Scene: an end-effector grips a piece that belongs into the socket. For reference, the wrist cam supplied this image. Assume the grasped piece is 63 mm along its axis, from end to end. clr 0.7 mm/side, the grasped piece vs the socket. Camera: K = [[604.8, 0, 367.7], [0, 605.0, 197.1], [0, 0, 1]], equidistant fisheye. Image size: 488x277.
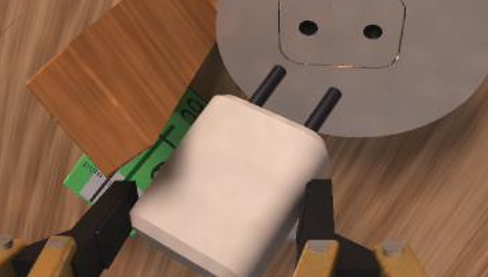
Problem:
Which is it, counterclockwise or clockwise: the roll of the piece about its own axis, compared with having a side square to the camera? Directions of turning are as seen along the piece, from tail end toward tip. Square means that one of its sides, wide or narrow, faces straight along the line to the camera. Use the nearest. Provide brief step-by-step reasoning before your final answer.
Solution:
Across its tip, its midline runs from [275, 66] to [342, 93]
Square to the camera, that would run from [276, 56] to [340, 102]
So it's rolled about 27° counterclockwise
=> counterclockwise
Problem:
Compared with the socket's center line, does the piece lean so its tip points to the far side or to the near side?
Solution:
near side
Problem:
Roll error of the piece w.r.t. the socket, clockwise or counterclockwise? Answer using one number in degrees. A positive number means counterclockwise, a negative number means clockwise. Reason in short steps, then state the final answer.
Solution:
Across its tip, its midline runs from [275, 66] to [342, 93]
Matched to the socket, that would run from [275, 64] to [342, 95]
So it's rolled about 5° counterclockwise
=> +5
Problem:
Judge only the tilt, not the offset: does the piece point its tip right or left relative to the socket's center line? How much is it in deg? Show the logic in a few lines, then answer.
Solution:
Tip at [308, 79]
50 mm back along its center line: [211, 219]
If it were straight, that would be at [294, 223]
The difference has a component of 88.2 px left
At about 3.94 px/mm, that's 88.2 / 3.94 = 22.4 mm
Its tail end leans asin(22.4 / 50) = 27° that way, so its tip points right
=> 27° right
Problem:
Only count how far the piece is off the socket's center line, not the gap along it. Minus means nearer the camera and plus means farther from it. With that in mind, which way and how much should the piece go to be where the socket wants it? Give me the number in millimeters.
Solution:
-10.4 mm
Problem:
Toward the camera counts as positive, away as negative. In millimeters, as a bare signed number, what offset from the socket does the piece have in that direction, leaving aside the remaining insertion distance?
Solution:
-10.4
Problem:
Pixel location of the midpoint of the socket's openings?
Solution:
[340, 29]
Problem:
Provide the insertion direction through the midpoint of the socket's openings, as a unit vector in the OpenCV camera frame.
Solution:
[0.01, -0.81, 0.59]
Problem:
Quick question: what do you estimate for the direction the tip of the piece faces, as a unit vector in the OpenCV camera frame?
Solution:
[0.48, -0.80, 0.36]
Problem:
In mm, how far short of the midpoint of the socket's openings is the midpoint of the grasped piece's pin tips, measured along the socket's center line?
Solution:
11.5 mm
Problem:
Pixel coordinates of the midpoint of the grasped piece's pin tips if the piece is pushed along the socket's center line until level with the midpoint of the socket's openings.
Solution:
[311, 54]
